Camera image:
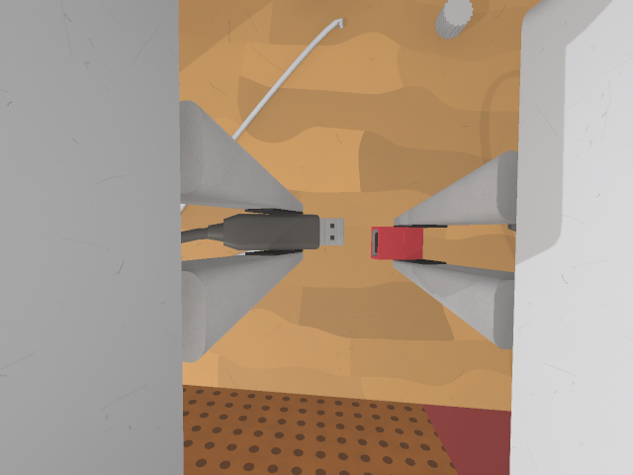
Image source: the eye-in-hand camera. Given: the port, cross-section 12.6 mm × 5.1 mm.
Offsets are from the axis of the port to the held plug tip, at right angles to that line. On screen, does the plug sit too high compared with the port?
Yes

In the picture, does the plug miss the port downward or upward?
It misses upward in the picture.

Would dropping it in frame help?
Yes

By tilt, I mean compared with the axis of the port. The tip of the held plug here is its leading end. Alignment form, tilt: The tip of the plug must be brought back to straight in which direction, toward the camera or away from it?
The tip must be brought back 3° away from the camera.

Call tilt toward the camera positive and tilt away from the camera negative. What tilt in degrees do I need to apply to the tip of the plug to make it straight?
-3°
